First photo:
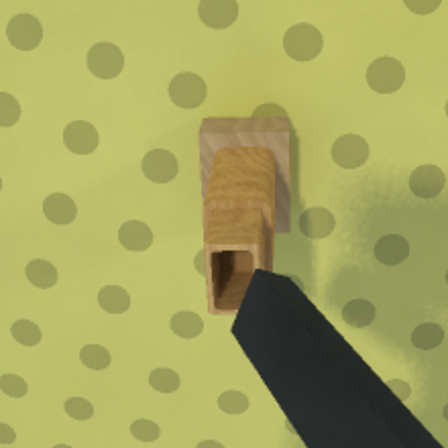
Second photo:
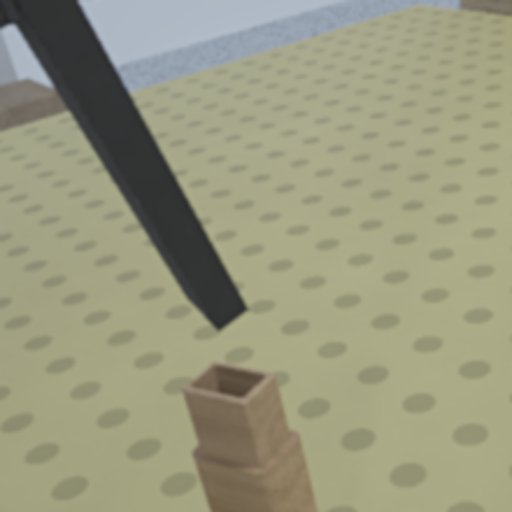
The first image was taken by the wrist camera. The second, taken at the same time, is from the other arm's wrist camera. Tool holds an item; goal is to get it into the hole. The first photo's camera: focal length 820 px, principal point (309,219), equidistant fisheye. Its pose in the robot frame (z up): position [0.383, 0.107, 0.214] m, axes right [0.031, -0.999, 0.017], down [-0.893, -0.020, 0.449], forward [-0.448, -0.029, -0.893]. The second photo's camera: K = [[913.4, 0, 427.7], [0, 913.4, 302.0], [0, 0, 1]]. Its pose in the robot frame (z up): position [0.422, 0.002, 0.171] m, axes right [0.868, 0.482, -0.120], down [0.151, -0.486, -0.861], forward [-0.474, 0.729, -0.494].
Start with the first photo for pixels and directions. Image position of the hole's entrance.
(233,281)

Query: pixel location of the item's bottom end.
(259,303)

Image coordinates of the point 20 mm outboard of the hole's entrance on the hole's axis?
(226,333)

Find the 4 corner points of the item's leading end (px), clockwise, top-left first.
(255,267), (290,276), (263,338), (229,330)

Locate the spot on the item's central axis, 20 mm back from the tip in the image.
(298,355)

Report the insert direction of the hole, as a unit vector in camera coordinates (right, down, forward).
[-0.02, -0.45, 0.89]

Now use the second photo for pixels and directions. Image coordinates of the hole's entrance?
(228,380)

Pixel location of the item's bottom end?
(217,304)

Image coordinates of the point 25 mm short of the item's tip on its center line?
(165,215)

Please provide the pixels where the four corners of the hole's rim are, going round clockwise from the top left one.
(188,386), (214,363), (267,375), (242,398)

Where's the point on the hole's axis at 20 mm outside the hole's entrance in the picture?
(206,301)

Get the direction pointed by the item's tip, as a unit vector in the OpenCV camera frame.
[0.19, 0.62, 0.77]

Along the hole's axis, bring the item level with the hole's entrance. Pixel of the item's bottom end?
(245,407)

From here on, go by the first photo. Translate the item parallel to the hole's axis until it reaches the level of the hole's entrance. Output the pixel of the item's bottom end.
(263,239)

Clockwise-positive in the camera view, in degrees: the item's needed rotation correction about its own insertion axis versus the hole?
-26°

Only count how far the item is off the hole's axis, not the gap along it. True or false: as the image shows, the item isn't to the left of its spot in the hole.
True

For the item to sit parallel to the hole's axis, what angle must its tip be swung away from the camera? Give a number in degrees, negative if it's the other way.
-8

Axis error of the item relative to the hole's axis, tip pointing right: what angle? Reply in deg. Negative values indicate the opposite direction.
-20

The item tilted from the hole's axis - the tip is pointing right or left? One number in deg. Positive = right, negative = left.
-20

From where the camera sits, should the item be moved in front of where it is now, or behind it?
behind

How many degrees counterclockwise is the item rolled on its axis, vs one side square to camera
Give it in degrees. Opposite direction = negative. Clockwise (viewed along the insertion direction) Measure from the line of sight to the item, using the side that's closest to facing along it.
34
